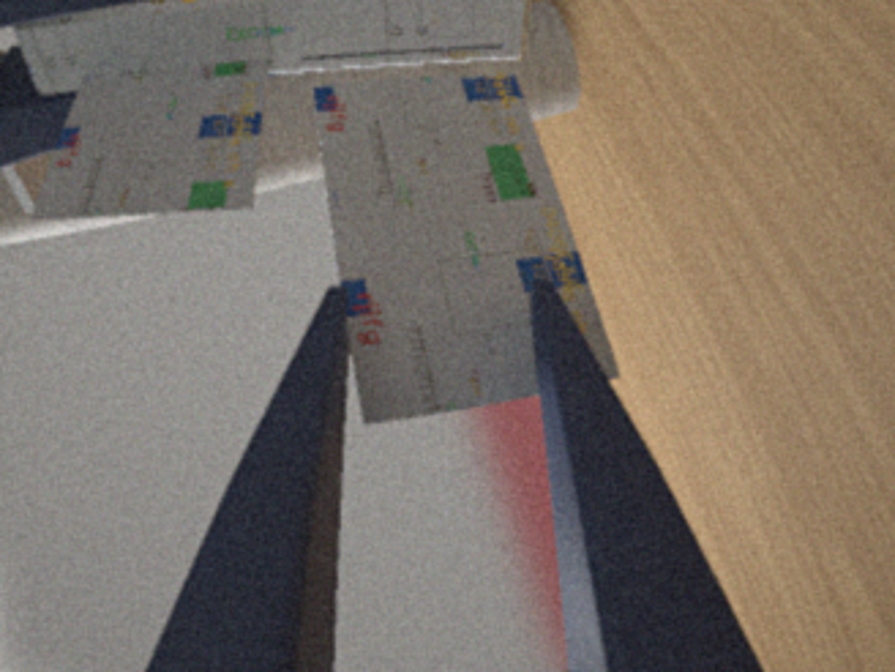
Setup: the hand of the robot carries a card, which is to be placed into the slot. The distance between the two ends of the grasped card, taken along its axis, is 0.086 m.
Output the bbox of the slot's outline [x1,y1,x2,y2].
[304, 44, 500, 61]
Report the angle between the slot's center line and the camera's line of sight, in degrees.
36.3
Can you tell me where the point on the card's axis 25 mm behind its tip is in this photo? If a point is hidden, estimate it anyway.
x=435, y=155
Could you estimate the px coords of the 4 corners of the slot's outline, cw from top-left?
x=304, y=56, x=500, y=44, x=500, y=49, x=305, y=61
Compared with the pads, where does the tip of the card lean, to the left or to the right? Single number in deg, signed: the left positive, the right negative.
10.4
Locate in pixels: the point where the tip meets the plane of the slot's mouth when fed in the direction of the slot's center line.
x=413, y=58
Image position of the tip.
x=416, y=78
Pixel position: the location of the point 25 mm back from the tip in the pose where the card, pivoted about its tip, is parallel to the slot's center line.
x=425, y=144
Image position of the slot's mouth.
x=403, y=52
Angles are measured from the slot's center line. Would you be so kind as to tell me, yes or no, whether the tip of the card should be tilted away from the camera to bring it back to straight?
Yes
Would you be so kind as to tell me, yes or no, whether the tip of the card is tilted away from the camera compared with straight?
No
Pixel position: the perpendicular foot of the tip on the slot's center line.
x=405, y=72
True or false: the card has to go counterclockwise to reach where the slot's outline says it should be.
True.
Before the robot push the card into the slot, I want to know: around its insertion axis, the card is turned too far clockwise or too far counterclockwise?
Too far clockwise
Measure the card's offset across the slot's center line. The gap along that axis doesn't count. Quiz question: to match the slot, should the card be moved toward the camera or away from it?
Toward it
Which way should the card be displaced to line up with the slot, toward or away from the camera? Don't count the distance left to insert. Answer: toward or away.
toward
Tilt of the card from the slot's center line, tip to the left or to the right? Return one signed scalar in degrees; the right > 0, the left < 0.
-4.7
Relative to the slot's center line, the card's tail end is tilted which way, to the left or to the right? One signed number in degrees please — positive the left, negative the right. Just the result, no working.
-4.7
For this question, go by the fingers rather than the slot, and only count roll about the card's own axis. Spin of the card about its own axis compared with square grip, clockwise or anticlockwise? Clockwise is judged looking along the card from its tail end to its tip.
Clockwise
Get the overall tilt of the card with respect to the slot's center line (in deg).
11.4
